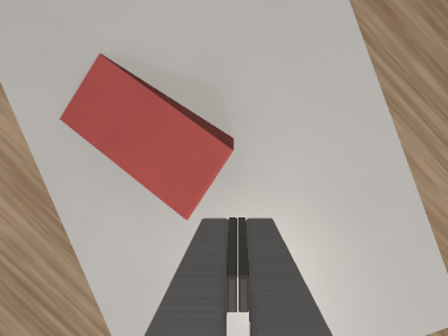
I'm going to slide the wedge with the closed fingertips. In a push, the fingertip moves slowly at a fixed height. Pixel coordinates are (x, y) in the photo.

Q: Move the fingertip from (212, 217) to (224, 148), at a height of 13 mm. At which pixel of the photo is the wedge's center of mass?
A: (163, 144)

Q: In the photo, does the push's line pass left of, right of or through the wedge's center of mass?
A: Right of it

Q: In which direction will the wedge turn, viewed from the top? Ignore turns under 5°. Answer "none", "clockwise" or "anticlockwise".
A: anticlockwise
